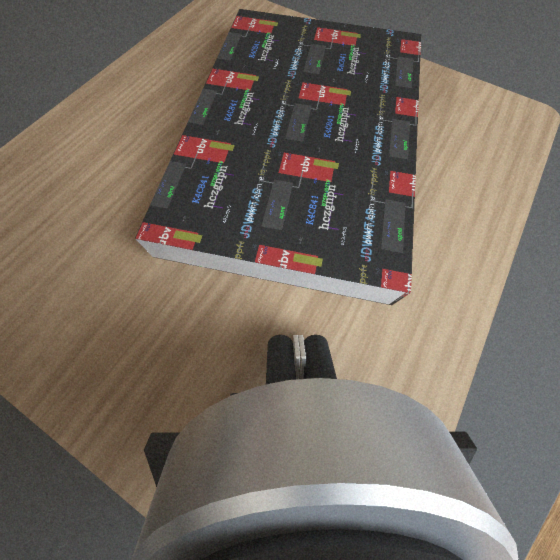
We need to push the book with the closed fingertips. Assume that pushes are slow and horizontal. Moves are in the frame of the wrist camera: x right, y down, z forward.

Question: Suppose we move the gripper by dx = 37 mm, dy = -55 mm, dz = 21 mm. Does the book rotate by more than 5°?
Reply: Yes

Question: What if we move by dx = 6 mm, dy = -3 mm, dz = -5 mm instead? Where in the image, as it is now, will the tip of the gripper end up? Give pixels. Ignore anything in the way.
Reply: (310, 347)

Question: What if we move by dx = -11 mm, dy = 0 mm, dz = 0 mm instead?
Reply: (274, 351)

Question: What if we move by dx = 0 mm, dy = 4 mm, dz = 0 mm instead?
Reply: (297, 359)
